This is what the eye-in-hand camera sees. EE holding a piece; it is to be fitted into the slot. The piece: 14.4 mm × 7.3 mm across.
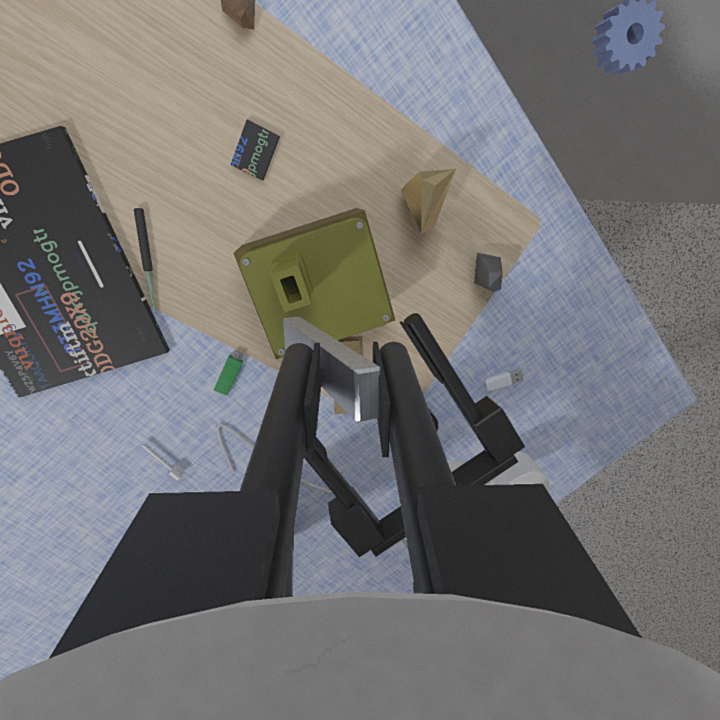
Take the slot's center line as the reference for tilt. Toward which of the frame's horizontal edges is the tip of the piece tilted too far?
Toward the bottom edge
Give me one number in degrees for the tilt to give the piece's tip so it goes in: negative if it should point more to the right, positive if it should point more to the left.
-15°
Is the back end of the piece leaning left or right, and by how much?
Right, 15°
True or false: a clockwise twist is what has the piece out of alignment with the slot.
True
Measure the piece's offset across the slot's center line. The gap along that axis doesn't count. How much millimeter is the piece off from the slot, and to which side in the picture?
2.1 mm to the right
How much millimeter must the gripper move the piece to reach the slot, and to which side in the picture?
2.1 mm to the left
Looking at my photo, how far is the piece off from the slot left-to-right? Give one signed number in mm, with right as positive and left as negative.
+2.1 mm
